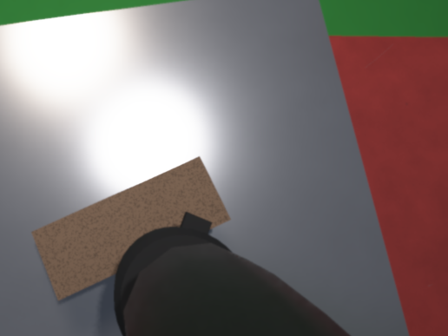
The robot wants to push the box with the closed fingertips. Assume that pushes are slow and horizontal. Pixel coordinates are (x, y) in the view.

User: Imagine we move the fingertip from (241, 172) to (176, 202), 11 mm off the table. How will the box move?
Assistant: It slides along with almost no turn.

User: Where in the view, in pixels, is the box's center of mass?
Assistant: (130, 224)

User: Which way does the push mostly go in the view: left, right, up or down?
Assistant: left
